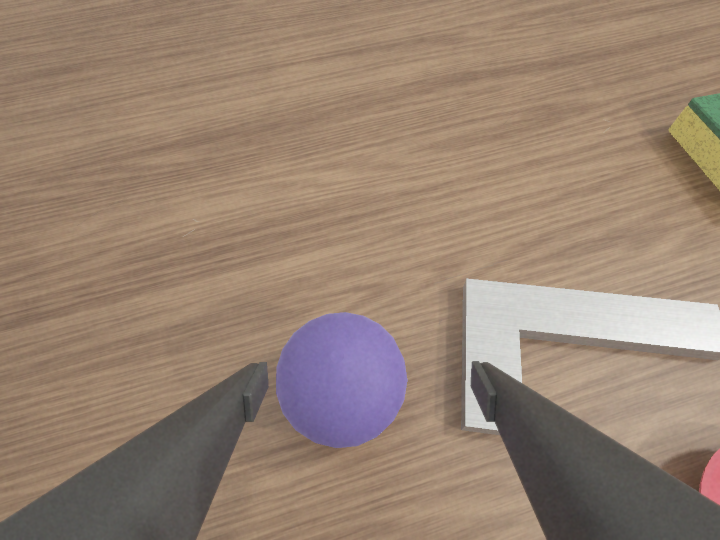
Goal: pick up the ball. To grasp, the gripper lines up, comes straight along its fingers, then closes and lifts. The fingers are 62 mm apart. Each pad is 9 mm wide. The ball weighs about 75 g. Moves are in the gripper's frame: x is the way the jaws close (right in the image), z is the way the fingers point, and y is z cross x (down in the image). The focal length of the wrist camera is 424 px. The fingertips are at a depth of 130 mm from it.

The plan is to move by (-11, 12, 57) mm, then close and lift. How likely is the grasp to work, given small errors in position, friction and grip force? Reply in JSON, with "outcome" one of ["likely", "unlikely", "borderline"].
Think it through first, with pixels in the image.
Open fingertips: (275, 336) and (414, 335)
Their height above the table: 55 mm
Way in: clear.
The fingers overlap it by 15 mm from their tips.
They meet a corner or a slope.
That's too steep for friction to hold.
Answer: {"outcome": "unlikely"}

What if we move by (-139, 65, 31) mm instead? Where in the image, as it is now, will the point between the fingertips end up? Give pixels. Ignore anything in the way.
(40, 477)

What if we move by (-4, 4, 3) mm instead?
(356, 379)
